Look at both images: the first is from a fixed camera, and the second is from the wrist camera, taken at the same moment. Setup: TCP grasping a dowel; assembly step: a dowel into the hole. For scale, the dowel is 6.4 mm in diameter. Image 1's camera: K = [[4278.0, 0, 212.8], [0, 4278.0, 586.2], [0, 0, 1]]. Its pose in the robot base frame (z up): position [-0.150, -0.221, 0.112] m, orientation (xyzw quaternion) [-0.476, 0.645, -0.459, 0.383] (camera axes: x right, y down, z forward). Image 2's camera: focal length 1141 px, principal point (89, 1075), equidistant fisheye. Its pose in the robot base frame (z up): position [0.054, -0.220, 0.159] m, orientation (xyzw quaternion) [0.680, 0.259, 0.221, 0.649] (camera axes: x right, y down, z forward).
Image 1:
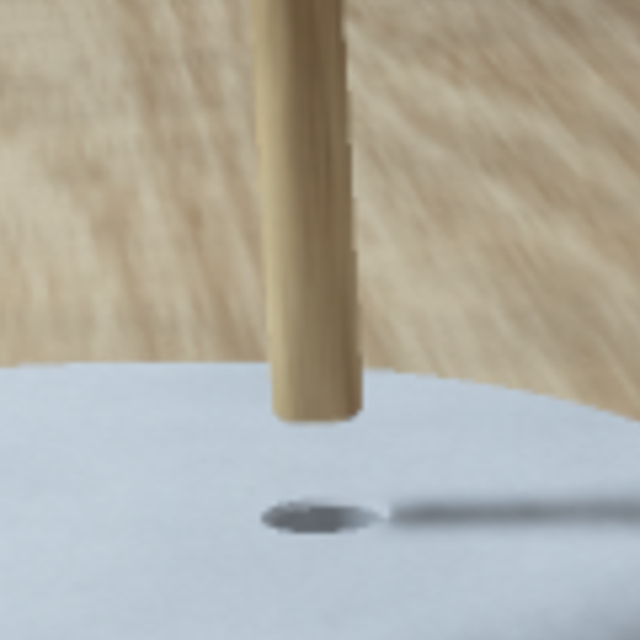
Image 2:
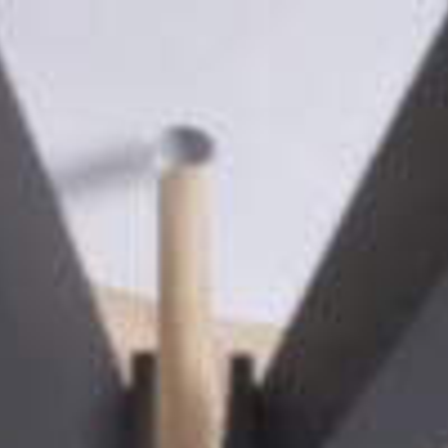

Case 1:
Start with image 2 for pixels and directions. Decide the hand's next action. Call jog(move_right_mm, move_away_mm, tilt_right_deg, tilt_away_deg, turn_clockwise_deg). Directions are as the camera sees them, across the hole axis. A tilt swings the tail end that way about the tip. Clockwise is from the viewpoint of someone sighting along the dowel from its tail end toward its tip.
jog(0.1, 0.5, 0, 0, 0)
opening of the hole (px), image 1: (325, 515)
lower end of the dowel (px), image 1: (318, 414)
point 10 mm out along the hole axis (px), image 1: (318, 376)
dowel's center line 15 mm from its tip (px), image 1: (307, 202)
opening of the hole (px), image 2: (182, 149)
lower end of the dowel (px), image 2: (182, 180)
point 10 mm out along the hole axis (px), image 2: (183, 195)
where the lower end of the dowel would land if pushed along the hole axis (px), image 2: (181, 147)
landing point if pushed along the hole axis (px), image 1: (323, 516)
